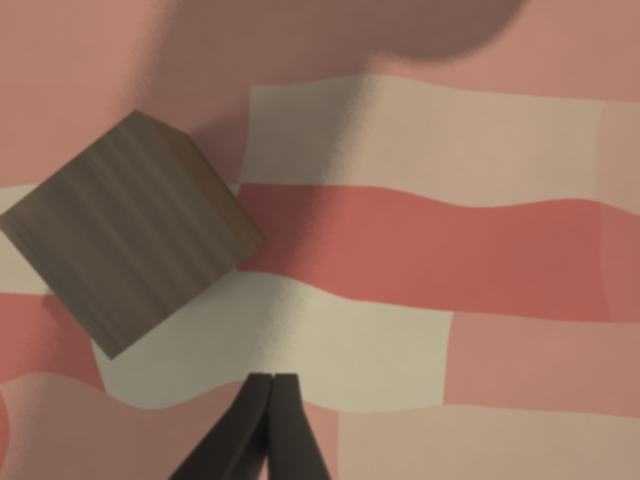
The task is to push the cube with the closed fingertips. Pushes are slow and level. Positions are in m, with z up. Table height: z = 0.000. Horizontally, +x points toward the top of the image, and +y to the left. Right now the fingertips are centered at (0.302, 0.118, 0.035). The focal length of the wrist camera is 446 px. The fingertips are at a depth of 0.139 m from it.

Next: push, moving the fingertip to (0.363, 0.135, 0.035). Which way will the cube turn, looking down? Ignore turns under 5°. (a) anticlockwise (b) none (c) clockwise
a

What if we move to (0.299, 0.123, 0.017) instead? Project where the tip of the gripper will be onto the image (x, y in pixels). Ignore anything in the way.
(262, 382)

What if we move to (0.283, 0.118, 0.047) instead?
(270, 479)
